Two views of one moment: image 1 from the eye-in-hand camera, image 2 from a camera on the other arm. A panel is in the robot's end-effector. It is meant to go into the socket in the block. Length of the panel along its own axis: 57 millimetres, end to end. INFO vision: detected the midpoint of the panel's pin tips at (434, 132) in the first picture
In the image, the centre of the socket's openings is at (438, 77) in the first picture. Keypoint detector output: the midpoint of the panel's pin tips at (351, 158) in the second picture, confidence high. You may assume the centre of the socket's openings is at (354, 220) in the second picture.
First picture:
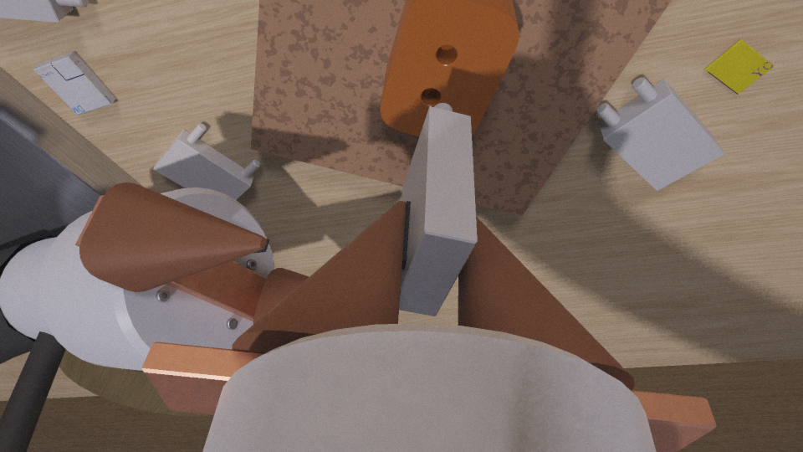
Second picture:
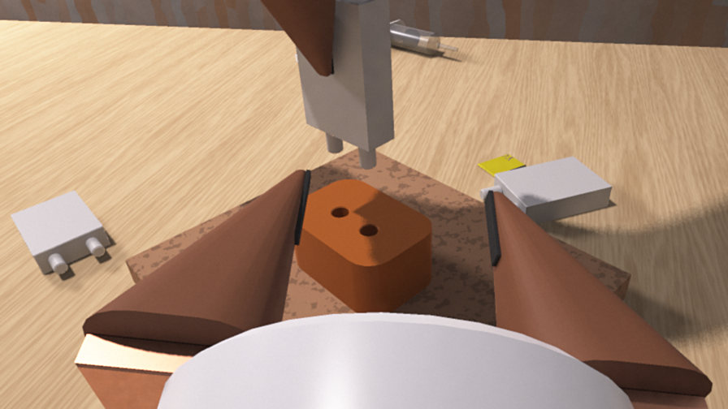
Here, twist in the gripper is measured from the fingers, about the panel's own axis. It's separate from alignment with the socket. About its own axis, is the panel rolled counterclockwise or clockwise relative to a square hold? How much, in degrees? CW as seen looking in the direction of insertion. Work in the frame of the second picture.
Clockwise, 8°
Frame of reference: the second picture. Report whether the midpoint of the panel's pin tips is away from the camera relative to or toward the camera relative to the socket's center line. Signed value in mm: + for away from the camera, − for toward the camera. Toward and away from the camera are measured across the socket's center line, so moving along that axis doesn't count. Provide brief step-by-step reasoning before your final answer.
The second picture: tip at (351, 158), socket at (354, 220)
The first picture: tip at (434, 132), socket at (438, 77)
Let g be the gap along the axis, d the offset away from the second picture's camera, and s the offset to the right in the second picture
s ≈ 1.1 mm
In the second picture it looks 22.3 mm out along the axis: 0.81 g + 0.59 d = 22.3
In the first picture it looks 16.6 mm out along the axis: 0.52 g - 0.49 d + 0.7 s = 16.6
Solving: g = 28.8 mm, d = -1.7 mm
Answer: -1.7
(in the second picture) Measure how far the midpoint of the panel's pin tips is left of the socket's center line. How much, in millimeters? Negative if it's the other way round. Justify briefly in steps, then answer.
Tip at (351, 158), socket at (354, 220)
Gap along the axis ≈ 28.9 mm
Pushed straight in, it lands at (357, 223)
Its miss has a component of 2.9 px right
Scale that way ≈ 2.58 px/mm
Offset = 2.9 / 2.58 = 1.1 mm
Answer: -1.1
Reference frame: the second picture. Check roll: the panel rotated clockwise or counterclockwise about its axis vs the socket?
Counterclockwise
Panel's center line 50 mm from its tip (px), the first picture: (431, 256)
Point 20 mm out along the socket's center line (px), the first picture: (437, 110)
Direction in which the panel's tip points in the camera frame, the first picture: [0.06, -0.74, 0.67]
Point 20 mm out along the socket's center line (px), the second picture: (350, 177)
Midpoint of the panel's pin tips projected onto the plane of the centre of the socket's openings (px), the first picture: (436, 82)
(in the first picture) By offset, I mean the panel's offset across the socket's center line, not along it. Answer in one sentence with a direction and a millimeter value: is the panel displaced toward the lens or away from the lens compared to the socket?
It is displaced 1.9 mm away from the lens.
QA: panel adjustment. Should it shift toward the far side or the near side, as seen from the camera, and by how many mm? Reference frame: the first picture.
Near side, 1.9 mm
